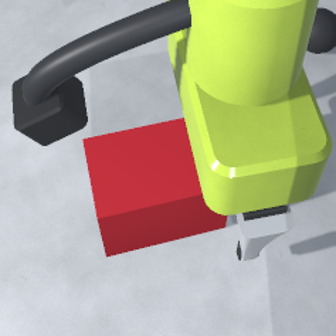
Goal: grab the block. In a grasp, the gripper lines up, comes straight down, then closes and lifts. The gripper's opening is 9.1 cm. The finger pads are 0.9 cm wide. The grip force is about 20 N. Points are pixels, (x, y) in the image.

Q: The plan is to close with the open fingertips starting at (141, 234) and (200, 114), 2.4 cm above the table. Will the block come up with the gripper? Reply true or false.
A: false
